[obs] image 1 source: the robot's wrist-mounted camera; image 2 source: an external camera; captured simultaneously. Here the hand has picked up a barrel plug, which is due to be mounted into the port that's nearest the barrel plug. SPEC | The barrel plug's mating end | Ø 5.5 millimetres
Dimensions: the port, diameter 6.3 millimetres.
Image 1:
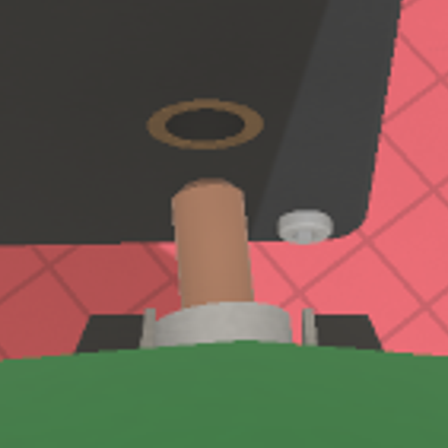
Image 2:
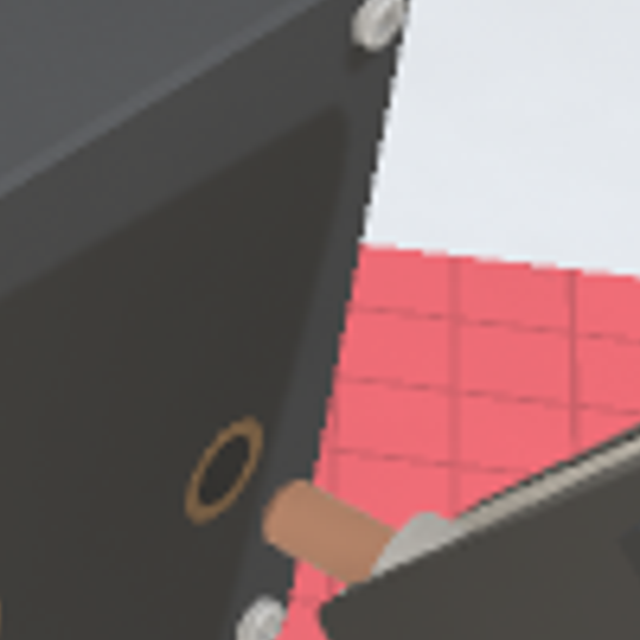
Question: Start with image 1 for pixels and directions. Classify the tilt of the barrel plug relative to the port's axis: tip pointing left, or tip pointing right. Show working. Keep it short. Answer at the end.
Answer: Tip at [206, 188]
10 mm back along its center line: [218, 312]
If it were straight, that would be at [208, 312]
The difference has a component of 10.4 px right
At about 13.41 px/mm, that's 10.4 / 13.41 = 0.8 mm
Its rear end leans asin(0.8 / 10) = 5° that way, so its tip points left
Final answer: Left
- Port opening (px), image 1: [205, 124]
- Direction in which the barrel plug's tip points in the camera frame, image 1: [-0.10, -0.88, 0.46]
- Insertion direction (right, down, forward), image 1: [-0.02, -0.88, 0.47]
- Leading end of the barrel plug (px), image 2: [277, 506]
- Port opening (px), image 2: [223, 470]
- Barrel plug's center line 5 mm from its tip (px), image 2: [331, 535]
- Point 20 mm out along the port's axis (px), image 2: [431, 597]
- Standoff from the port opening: 5.3 mm
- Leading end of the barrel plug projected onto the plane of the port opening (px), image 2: [223, 473]
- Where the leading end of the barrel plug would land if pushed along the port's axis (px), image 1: [205, 126]

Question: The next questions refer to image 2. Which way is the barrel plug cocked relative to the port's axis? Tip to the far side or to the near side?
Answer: Near side

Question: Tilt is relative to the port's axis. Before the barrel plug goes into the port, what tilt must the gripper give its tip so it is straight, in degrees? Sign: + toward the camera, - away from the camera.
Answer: -4°
